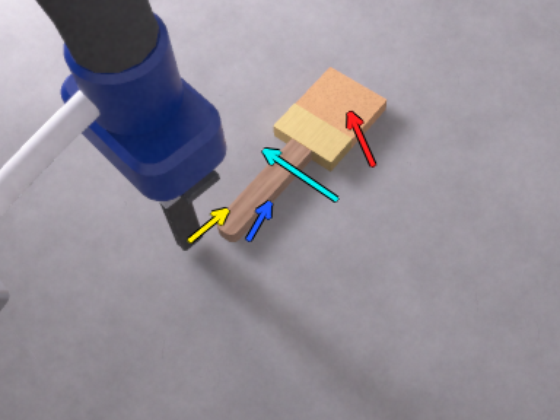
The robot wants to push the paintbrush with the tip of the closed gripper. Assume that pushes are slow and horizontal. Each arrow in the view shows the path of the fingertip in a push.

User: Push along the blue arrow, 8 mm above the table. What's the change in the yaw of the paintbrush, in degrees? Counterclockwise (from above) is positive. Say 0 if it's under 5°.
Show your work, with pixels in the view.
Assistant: The push goes from [248, 238] to [269, 203].
In the view, it goes mostly up.
The center of mass is at [308, 142].
The push's line passes through the center of mass.
Pushing up, through the center of mass, slides it with almost no turn.
Answer: 0
